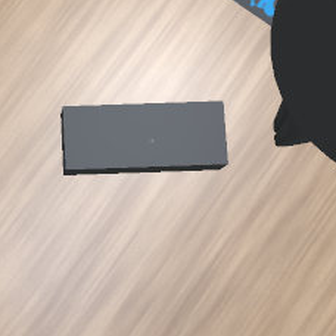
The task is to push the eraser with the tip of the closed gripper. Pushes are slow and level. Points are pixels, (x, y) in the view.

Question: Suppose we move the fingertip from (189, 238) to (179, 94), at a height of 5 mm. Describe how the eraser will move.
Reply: It slides, and turns counterclockwise by about 50° (seen from above).
